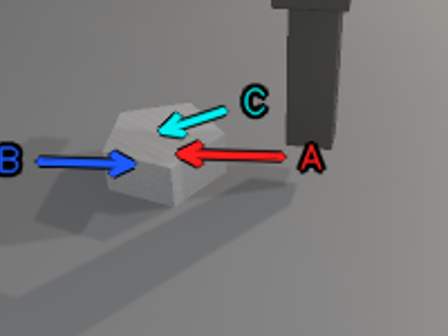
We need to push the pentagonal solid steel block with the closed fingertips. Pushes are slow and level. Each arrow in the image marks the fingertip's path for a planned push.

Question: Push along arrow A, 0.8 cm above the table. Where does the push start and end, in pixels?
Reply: From [281, 156] to [181, 153]

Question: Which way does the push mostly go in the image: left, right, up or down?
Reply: left

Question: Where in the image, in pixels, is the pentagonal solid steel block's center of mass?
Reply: [163, 151]

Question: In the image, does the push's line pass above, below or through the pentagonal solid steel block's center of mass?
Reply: Through it

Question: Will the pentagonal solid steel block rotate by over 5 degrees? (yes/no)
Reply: no
